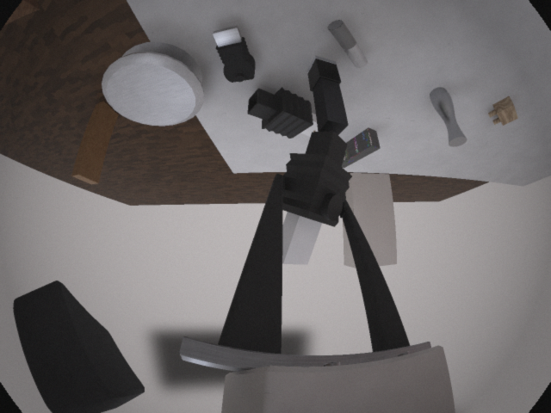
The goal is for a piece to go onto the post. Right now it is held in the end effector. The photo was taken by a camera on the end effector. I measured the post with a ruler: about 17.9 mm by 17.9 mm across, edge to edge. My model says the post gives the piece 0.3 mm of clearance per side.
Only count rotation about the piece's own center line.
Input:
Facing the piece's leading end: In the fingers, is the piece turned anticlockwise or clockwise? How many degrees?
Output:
anticlockwise, 30°
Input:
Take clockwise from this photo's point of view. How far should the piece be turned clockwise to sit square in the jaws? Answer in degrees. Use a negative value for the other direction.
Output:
-30
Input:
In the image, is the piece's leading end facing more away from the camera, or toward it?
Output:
away
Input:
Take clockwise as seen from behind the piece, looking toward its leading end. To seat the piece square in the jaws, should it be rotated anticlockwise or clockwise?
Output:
anticlockwise
